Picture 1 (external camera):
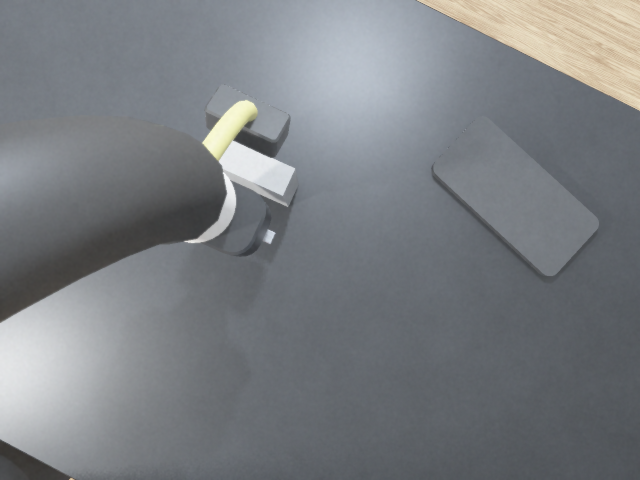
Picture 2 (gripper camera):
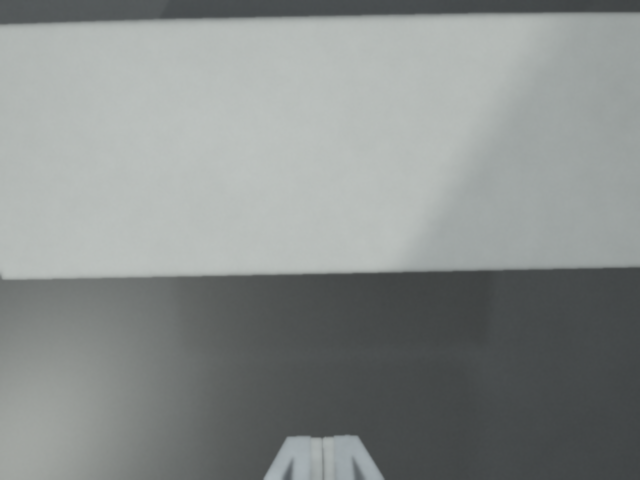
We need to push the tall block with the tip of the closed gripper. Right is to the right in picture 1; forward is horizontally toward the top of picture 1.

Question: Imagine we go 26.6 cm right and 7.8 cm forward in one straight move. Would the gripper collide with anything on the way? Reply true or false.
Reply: true
